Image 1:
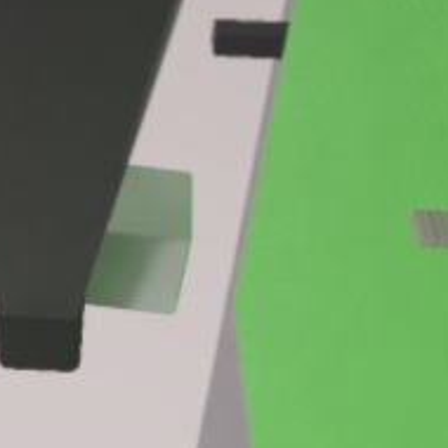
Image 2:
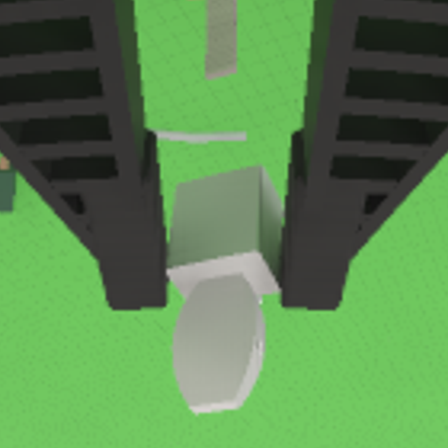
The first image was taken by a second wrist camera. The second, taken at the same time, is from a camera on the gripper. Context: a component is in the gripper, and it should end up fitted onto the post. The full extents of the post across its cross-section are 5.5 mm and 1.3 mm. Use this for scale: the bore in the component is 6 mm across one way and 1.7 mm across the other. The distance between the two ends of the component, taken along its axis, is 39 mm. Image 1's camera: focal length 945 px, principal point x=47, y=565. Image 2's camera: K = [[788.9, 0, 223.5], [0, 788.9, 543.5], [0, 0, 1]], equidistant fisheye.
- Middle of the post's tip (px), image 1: x=415, y=228
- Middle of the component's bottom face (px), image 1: x=183, y=243
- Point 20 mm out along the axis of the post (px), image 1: x=240, y=219
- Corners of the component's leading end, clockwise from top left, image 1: x=192, y=169, x=192, y=241, x=174, y=318, x=175, y=245
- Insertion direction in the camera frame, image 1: [1.00, 0.06, -0.02]
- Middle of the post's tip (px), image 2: x=221, y=74
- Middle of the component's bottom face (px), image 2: x=229, y=193
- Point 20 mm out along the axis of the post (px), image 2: x=221, y=153
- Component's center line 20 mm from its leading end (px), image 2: x=222, y=293
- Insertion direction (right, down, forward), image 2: [0.00, -0.96, 0.27]
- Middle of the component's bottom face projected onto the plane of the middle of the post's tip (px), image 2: x=229, y=87
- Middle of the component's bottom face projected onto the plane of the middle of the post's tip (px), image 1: x=405, y=255
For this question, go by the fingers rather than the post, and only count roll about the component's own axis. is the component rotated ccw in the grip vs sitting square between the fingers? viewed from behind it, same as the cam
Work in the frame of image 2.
yes
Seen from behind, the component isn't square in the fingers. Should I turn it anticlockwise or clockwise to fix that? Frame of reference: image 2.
clockwise
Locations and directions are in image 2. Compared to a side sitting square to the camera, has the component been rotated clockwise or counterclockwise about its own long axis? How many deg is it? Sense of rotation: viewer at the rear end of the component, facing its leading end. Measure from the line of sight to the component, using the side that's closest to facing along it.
Counterclockwise, 24°
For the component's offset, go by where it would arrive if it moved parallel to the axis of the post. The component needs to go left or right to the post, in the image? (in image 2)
Left
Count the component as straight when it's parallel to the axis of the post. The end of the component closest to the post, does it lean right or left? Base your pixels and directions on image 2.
It leans right.
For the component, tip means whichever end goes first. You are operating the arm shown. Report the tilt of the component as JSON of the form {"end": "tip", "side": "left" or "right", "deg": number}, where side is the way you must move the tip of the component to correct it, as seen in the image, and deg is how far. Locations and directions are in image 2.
{"end": "tip", "side": "left", "deg": 3}
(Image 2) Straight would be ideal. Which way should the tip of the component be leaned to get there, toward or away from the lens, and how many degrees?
Toward the lens, 2°
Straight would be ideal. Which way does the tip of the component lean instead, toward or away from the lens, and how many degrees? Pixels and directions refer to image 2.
Away from the lens, 2°
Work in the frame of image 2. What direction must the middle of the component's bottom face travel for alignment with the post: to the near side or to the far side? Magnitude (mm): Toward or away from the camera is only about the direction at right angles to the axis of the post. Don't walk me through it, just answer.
Near side, 3.2 mm
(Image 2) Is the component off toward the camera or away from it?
away
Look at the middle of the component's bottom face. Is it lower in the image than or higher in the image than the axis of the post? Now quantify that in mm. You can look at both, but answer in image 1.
Lower, 3.0 mm
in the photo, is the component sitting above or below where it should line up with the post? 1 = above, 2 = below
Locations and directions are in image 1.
2
